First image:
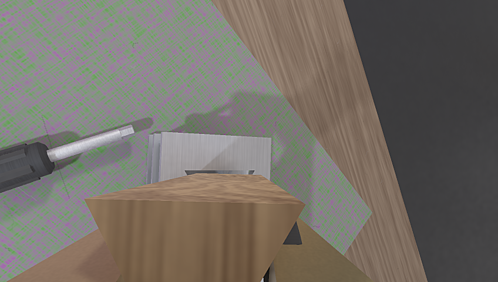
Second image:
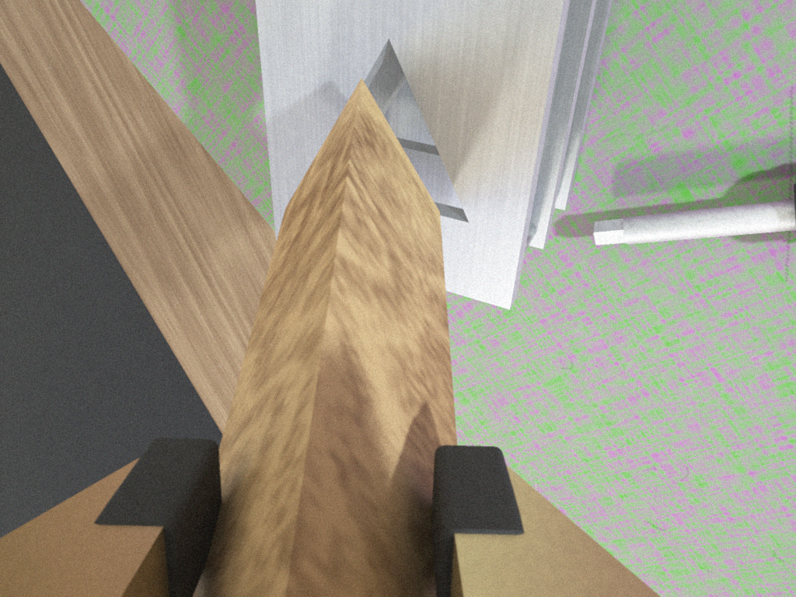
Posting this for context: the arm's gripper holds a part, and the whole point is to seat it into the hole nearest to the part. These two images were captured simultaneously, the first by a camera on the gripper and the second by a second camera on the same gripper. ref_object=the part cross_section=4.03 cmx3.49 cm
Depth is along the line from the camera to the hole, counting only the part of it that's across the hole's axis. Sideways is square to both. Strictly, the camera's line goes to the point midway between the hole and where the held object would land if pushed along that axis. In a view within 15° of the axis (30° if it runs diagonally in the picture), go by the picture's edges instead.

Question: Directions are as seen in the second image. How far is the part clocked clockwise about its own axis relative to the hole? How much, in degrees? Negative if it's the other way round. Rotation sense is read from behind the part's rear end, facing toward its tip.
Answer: 0
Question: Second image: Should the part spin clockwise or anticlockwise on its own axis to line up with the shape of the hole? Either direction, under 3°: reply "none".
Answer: none
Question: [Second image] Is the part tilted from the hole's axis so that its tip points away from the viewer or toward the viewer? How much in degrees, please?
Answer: 16° away
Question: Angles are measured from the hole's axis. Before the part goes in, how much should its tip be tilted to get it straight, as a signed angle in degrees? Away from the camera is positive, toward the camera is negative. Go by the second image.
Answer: -16°
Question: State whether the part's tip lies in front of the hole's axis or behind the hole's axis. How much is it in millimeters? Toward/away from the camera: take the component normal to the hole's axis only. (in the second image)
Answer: 1.7 mm behind
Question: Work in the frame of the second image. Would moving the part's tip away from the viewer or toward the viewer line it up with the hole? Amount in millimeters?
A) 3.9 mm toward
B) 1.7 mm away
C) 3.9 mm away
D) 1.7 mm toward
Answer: D
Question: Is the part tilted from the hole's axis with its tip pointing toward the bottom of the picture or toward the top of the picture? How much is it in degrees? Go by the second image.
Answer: 19° up
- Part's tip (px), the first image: [228, 192]
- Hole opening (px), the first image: [220, 191]
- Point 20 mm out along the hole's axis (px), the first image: [232, 197]
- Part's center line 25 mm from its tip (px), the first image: [226, 197]
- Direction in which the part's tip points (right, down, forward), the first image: [-0.01, 0.08, 1.00]
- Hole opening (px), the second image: [385, 152]
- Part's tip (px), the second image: [362, 169]
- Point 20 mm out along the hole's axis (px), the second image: [348, 182]
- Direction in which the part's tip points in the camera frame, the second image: [0.01, -0.63, 0.77]
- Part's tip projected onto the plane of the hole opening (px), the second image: [380, 155]
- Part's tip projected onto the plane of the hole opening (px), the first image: [222, 190]
